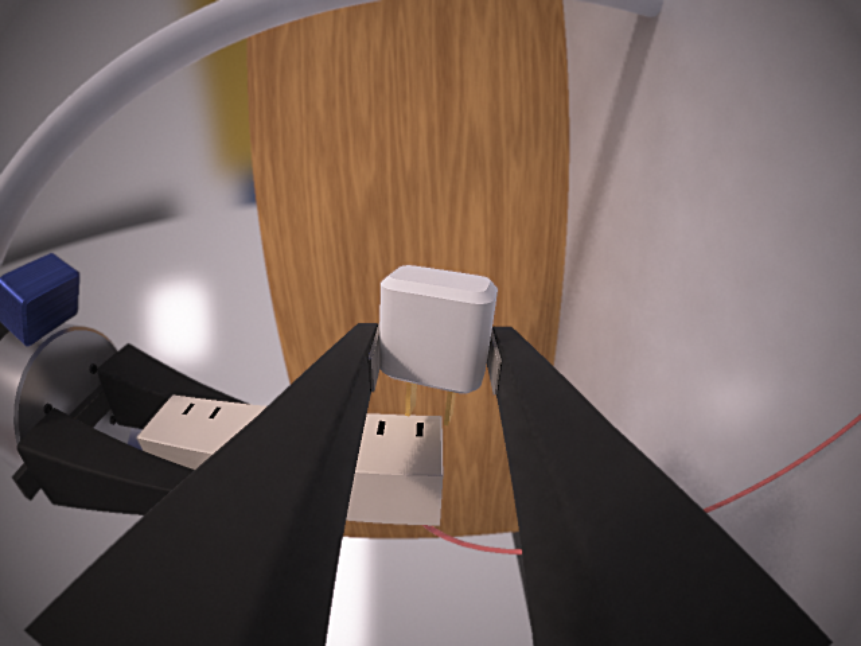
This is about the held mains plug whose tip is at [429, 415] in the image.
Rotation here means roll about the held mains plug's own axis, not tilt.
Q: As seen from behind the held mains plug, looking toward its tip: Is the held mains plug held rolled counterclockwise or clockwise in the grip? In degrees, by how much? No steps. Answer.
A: clockwise, 15°

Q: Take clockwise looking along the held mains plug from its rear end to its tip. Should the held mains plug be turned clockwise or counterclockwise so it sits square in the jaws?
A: counterclockwise
